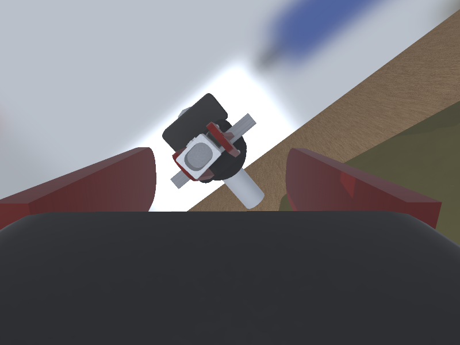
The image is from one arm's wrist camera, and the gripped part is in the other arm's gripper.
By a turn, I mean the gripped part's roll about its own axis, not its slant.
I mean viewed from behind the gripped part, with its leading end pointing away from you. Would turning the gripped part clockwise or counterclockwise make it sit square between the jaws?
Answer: counterclockwise
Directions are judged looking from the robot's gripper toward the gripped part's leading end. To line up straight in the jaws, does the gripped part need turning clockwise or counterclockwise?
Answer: counterclockwise
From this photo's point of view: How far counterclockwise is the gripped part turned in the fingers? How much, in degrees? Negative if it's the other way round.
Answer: 6
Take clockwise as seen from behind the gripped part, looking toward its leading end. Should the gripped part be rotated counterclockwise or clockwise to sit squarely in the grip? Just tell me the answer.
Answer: counterclockwise
